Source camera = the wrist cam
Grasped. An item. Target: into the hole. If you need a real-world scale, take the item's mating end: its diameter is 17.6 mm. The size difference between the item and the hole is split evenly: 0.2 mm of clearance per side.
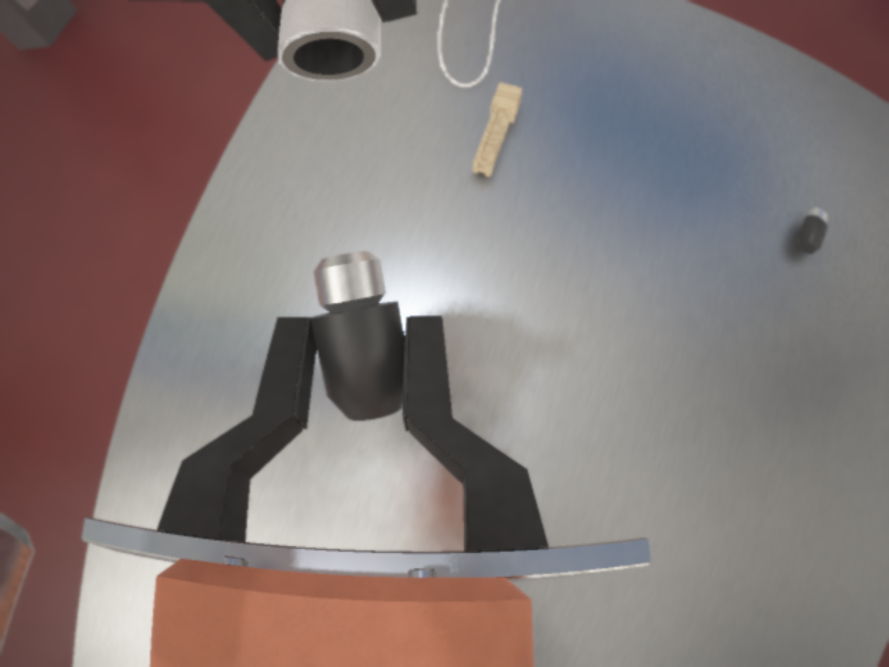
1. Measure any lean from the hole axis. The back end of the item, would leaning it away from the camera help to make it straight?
No
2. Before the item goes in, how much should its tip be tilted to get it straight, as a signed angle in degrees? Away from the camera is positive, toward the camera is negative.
+6°
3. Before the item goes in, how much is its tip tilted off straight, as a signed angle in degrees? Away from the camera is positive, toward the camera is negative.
-6°
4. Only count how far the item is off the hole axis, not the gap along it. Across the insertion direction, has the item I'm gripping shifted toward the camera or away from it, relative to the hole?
It has shifted away from the camera.
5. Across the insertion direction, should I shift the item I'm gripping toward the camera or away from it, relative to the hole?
I should shift it toward the camera.
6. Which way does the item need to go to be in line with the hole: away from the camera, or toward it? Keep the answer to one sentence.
It needs to go toward the camera.
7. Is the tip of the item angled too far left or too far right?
Too far left
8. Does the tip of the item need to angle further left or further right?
Further right
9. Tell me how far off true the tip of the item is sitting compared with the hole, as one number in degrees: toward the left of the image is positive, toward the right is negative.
8°
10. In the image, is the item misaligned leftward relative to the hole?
No
